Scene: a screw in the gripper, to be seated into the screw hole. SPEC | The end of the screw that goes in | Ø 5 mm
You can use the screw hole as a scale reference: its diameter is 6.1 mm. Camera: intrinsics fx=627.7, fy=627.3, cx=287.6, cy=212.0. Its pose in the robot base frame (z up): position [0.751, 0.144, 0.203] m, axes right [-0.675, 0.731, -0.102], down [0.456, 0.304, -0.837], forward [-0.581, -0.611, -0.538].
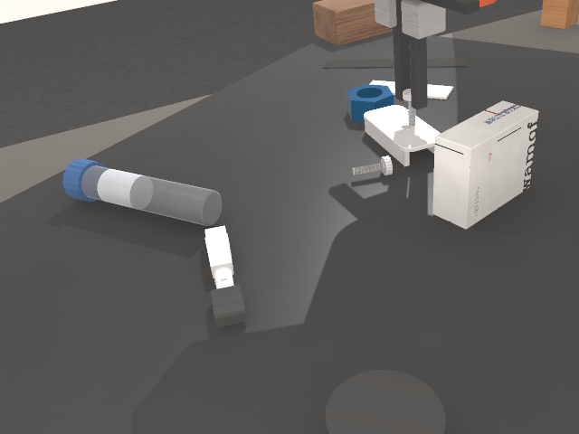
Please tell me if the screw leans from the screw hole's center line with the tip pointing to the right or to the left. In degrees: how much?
right, 0.3°
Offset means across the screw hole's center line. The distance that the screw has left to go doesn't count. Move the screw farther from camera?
No
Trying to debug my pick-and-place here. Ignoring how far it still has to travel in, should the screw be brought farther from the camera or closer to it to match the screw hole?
Closer
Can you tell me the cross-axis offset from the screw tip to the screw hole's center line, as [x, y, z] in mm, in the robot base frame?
[4.4, -1.6, 0.0]
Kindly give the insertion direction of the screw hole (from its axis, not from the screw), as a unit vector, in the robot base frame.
[0.00, 0.00, -1.00]
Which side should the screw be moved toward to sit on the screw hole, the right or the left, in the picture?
left
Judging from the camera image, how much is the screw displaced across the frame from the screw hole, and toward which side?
3.7 mm toward the right
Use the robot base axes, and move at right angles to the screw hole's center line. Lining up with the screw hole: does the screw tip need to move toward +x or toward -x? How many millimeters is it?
+x, 4.4 mm
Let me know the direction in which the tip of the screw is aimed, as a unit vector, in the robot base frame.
[-0.02, -0.01, -1.00]
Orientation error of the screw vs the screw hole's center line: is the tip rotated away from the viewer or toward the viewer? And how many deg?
Hard to tell from this view: somewhere between 14.0° toward and 14.0° away. A closer look or another angle would help.
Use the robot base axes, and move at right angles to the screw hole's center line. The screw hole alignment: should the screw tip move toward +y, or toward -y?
-y
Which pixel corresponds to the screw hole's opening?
(406, 126)
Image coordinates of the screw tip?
(411, 124)
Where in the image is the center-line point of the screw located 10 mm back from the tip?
(411, 111)
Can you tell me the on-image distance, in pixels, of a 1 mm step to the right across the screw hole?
1.5
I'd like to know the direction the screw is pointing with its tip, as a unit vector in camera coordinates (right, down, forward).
[0.11, 0.82, 0.56]
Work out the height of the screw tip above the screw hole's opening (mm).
0.2 mm
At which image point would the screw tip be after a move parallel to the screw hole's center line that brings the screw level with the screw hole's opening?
(411, 125)
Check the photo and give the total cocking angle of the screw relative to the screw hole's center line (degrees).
1.3°
